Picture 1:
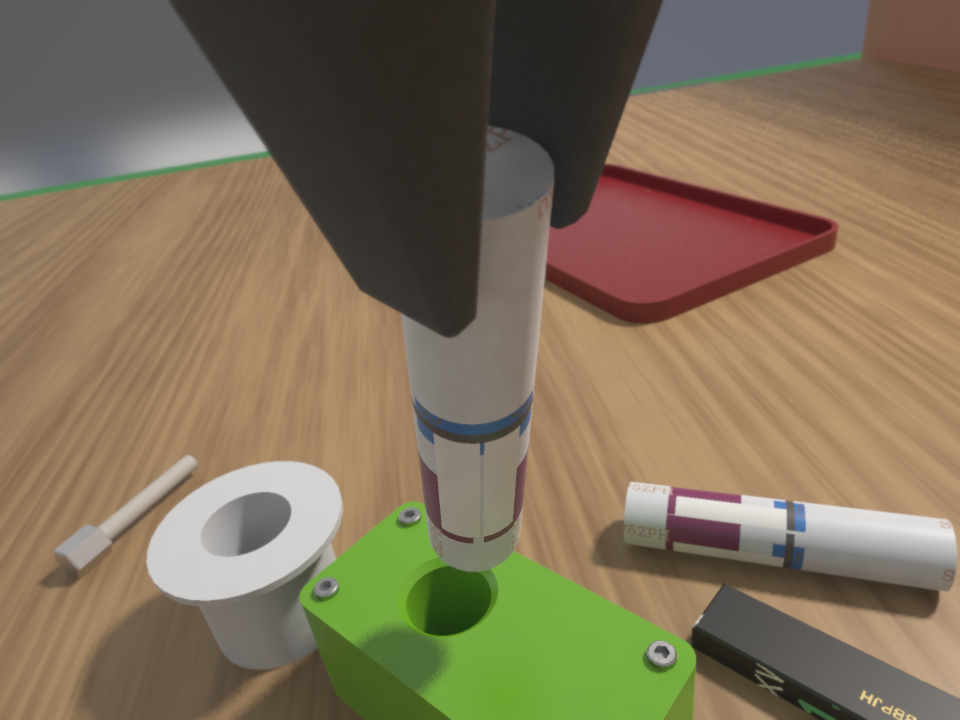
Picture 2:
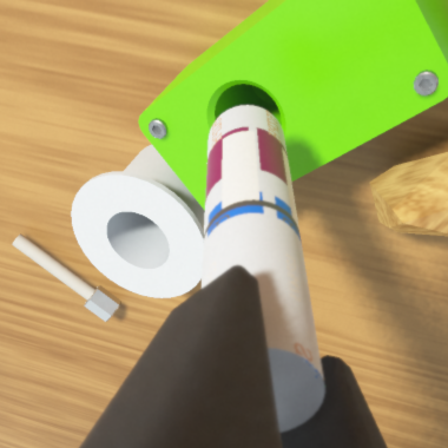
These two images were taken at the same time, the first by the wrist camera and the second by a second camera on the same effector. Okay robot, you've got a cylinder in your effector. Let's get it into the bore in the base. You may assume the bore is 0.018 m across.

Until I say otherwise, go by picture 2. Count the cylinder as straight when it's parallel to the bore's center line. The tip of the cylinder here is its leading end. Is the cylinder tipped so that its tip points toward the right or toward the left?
Its tip points toward the left.
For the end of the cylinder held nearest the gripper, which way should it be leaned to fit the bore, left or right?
left
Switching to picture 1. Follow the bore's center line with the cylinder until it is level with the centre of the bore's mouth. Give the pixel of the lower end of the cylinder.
(490, 615)
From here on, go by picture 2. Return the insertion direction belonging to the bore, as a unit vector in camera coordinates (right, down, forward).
[0.32, -0.69, 0.65]
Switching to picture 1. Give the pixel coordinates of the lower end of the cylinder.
(474, 527)
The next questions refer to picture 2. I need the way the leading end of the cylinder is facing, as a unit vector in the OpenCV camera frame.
[-0.01, -0.69, 0.73]
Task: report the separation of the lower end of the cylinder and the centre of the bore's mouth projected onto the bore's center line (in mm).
23.8 mm
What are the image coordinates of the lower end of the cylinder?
(246, 143)
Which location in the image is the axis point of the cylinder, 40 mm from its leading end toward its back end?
(252, 246)
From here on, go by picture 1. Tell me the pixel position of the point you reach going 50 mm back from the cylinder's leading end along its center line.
(471, 338)
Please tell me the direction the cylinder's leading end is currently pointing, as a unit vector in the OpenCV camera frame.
[0.00, 0.66, 0.75]
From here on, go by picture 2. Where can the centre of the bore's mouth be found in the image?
(245, 122)
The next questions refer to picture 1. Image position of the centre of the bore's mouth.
(447, 593)
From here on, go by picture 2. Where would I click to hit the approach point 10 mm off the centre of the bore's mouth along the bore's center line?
(233, 140)
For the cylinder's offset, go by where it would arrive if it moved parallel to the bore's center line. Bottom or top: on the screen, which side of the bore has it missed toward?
top
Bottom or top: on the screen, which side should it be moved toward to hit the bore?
bottom
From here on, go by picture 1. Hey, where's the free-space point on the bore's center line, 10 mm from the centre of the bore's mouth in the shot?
(439, 559)
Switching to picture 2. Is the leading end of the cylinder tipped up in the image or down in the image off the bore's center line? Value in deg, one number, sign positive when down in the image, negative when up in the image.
4
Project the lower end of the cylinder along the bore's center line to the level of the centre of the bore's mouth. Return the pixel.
(276, 97)
